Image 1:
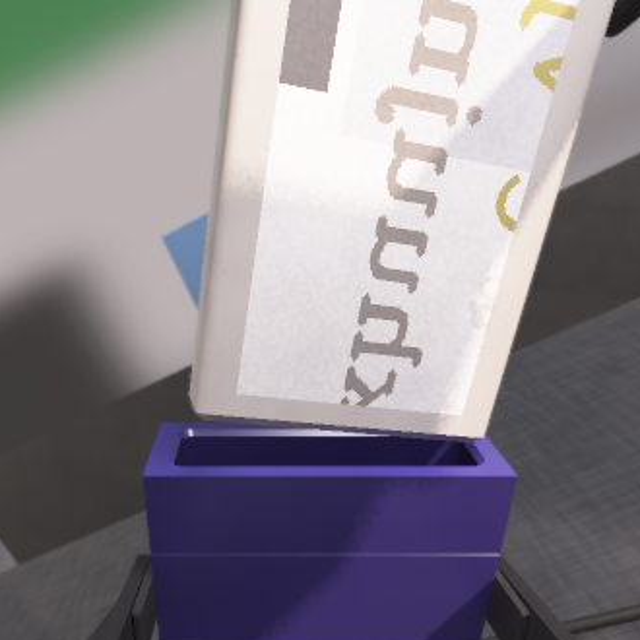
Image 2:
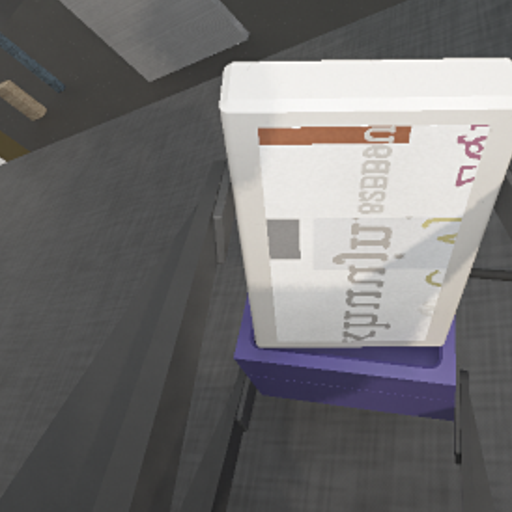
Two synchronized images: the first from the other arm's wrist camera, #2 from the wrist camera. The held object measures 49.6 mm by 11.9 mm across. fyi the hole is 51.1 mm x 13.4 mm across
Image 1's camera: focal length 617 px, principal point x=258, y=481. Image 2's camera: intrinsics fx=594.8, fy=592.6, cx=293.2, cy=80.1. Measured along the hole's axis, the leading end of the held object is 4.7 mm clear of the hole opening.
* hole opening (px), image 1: x=323, y=446
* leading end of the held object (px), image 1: x=336, y=423
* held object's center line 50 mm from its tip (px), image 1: x=406, y=80
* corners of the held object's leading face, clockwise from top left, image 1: x=197, y=403, x=449, y=426, x=473, y=443, x=202, y=420
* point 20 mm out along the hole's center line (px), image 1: x=330, y=332
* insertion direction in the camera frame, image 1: [0.00, 0.88, 0.47]
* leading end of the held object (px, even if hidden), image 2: x=348, y=326
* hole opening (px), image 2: x=344, y=329
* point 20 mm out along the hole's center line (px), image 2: x=334, y=301
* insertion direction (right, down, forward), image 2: [0.18, 0.67, 0.72]
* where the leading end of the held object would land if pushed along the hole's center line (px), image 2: x=350, y=333
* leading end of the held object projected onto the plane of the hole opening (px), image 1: x=335, y=448
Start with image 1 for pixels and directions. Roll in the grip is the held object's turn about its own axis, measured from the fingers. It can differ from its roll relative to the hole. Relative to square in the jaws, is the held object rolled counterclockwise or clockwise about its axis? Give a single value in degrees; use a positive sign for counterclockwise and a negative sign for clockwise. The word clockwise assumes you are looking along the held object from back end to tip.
0
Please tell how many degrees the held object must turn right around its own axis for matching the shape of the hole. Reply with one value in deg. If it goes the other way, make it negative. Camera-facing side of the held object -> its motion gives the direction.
-10
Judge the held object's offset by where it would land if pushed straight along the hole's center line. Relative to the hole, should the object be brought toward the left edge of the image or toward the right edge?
It should be brought toward the left edge.
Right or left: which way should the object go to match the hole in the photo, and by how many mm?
Left, 2.0 mm
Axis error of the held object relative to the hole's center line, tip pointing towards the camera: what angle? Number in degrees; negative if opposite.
+7
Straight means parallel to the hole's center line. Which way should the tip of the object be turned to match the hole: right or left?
Right
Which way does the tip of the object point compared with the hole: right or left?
Left
